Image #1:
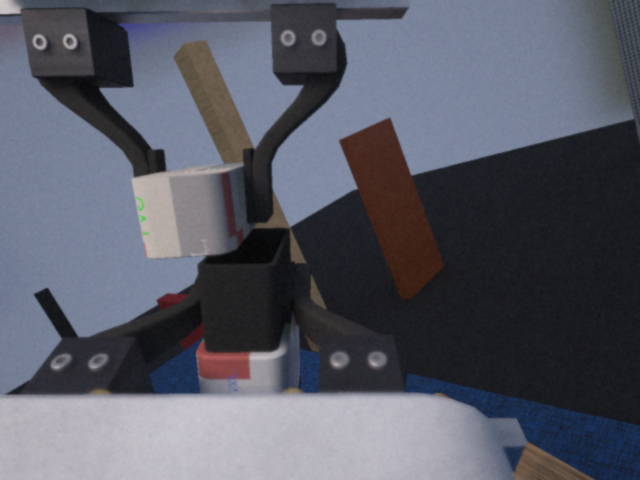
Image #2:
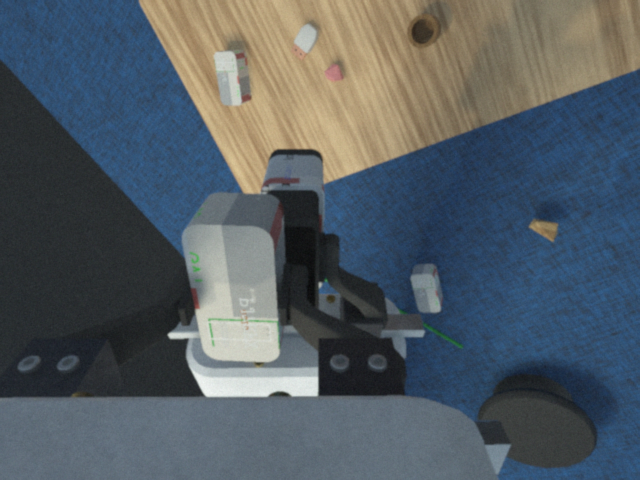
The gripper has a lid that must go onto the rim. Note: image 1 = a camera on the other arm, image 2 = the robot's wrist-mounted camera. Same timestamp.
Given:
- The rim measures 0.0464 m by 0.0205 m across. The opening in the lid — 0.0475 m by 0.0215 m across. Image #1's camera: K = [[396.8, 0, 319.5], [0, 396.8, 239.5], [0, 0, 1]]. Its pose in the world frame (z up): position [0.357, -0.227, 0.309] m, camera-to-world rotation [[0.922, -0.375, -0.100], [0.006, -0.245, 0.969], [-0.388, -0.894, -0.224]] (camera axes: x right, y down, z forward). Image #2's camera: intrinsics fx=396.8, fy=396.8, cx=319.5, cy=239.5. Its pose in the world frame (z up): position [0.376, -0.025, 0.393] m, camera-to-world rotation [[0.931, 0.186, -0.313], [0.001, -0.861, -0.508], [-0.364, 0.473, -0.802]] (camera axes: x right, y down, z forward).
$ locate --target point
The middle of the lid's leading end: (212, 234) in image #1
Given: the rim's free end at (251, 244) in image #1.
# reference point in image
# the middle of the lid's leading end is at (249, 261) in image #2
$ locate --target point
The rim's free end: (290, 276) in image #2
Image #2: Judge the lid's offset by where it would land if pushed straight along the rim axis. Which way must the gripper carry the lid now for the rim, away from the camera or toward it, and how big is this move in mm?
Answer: Away from the camera, 4.8 mm.
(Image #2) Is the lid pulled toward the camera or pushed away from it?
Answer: pulled
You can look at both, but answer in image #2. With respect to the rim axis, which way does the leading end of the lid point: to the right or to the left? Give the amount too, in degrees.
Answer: right, 3°
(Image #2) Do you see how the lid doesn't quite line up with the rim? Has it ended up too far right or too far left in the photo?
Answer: It's ended up too far left.
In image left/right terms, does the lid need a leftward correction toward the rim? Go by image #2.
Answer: No
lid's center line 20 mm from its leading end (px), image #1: (203, 173)
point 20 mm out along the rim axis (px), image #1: (247, 178)
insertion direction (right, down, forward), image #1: [0.01, 0.97, 0.25]
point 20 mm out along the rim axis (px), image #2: (287, 314)
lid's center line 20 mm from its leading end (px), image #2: (235, 298)
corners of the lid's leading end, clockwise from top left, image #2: (202, 191), (282, 193), (287, 318), (221, 316)
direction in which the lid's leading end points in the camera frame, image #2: [0.05, -0.51, 0.86]
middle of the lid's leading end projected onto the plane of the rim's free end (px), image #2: (249, 259)
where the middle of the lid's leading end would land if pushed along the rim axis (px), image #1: (212, 238)
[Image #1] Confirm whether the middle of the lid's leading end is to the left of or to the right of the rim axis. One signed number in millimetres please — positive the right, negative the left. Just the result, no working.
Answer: -11.7
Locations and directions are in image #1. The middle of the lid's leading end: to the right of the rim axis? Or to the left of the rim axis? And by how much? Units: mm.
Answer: left, 11.7 mm
